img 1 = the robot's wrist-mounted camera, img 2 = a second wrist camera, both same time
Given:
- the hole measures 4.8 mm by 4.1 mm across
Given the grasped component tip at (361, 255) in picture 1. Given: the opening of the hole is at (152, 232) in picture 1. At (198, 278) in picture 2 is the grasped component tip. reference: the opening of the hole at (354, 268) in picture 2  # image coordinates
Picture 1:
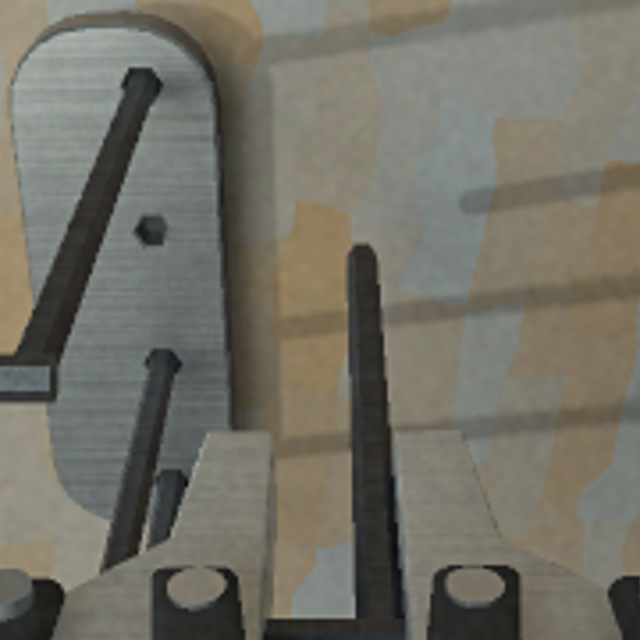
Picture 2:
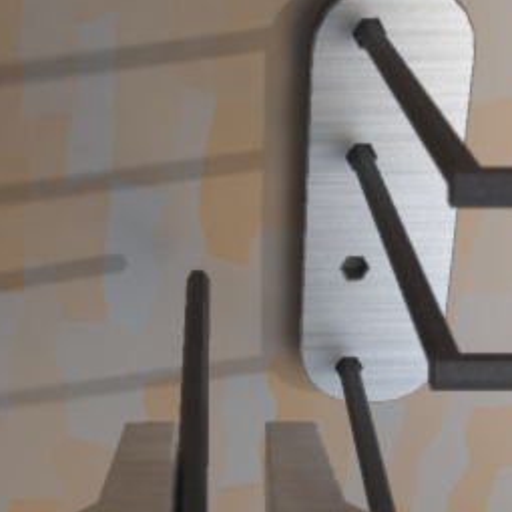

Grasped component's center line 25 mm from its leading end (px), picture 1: (366, 338)
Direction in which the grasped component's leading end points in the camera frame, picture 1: [0.02, -0.45, 0.89]
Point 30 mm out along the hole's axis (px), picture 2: (377, 344)
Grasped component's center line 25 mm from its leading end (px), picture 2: (196, 349)
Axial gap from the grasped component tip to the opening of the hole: 6.1 mm
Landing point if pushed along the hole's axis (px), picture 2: (198, 265)
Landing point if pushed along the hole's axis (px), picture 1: (361, 237)
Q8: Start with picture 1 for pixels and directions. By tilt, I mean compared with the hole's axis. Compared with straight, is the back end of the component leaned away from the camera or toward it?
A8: Toward the camera
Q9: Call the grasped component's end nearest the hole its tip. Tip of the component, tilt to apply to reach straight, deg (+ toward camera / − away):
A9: 2°
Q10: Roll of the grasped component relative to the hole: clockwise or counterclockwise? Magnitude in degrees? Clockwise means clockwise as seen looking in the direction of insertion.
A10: 0 deg
